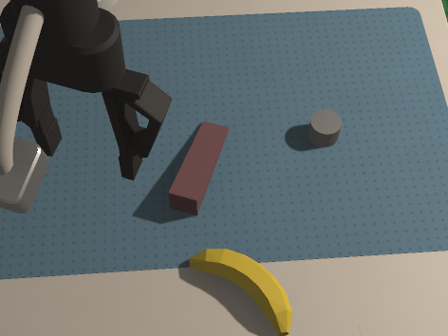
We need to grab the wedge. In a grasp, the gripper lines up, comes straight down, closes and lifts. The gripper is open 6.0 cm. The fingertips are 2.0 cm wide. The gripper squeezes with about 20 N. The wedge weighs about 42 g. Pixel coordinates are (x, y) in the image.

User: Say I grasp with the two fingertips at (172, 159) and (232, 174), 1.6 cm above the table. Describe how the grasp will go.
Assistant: It's held firmly, and lifts cleanly.
